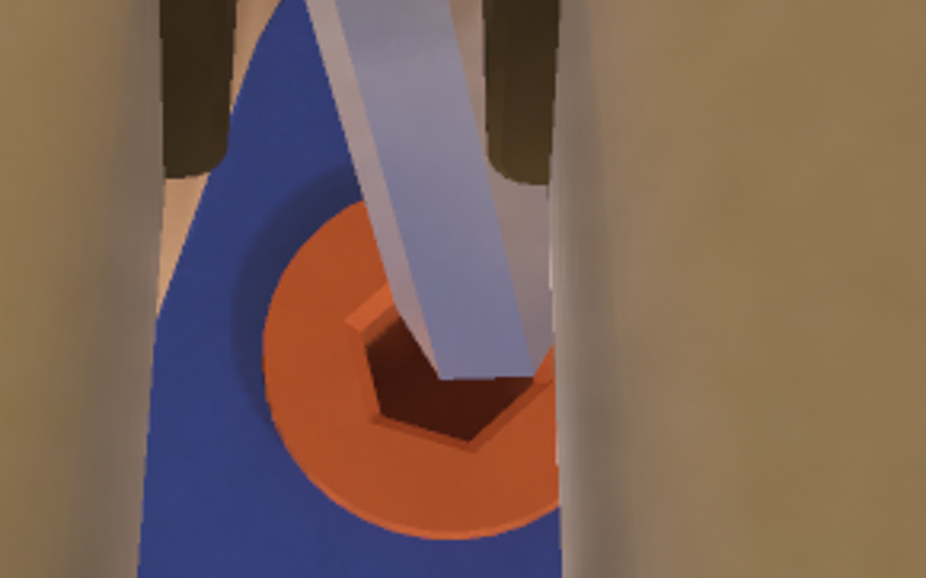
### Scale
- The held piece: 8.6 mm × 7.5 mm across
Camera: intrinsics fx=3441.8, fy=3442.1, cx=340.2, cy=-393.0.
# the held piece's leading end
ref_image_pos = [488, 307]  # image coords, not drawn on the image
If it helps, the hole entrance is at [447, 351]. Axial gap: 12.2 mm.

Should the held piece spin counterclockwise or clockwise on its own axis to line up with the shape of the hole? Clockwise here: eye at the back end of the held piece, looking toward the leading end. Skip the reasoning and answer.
clockwise

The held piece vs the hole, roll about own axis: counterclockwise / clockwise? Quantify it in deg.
counterclockwise, 16 degrees

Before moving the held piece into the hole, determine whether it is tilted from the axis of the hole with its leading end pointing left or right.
right

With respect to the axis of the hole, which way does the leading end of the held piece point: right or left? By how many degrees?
right, 8 degrees

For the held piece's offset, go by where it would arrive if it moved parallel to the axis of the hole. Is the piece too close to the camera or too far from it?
Too close

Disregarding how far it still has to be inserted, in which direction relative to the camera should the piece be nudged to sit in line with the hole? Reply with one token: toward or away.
away

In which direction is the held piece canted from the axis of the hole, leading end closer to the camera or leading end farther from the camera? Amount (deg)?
closer, 1 degree

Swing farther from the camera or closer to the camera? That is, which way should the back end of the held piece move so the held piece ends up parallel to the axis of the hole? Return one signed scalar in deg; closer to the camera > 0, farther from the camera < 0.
1

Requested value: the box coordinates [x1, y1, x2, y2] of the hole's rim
[363, 271, 532, 433]

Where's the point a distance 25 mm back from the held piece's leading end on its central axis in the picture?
[424, 49]

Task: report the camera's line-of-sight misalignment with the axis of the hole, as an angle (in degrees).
22 degrees

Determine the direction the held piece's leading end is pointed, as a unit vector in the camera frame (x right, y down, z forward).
[0.14, 0.59, 0.80]

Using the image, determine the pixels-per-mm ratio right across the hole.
19.8
